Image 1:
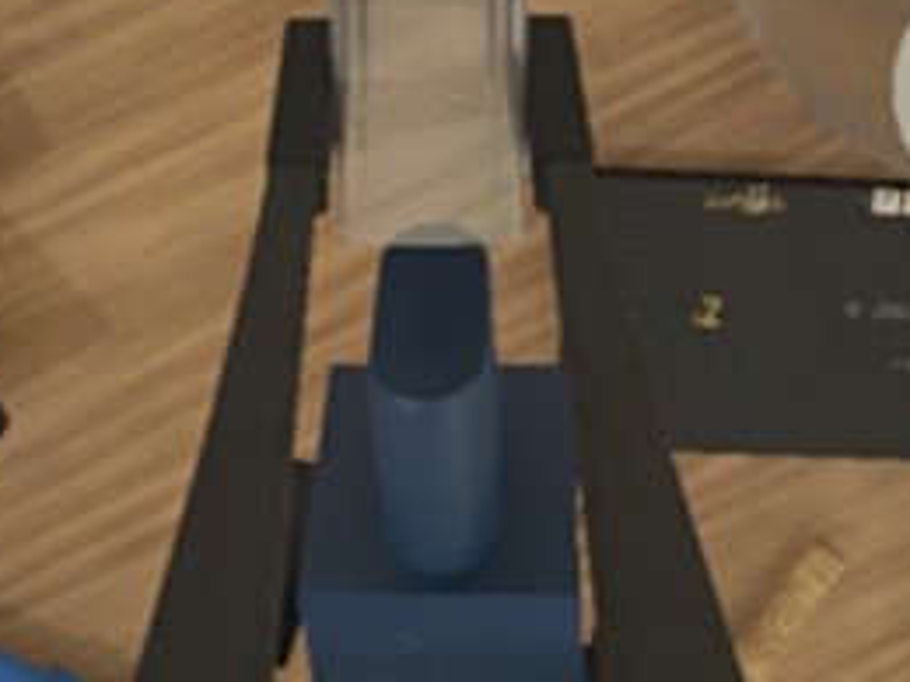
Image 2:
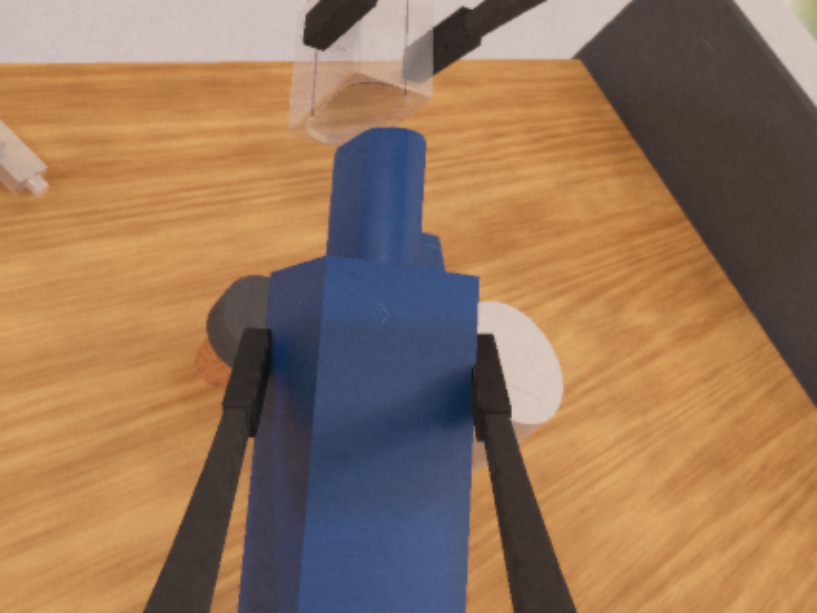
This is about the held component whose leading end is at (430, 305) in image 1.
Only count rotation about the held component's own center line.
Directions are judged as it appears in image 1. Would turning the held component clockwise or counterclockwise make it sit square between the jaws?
clockwise
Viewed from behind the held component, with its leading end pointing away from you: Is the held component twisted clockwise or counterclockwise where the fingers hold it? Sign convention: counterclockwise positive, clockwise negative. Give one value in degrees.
-25
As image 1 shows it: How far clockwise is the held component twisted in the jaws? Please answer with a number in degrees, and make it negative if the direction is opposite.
-25
